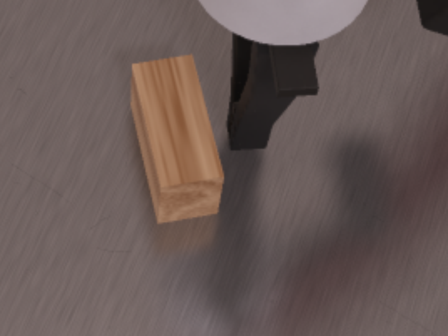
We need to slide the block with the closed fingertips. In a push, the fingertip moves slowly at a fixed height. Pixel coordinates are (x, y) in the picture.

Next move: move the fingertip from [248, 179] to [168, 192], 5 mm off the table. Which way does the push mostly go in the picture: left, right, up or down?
left

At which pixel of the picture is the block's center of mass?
[174, 139]

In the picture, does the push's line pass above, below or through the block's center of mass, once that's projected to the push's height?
Below it

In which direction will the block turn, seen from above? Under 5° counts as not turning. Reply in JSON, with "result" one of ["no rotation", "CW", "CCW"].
{"result": "CW"}
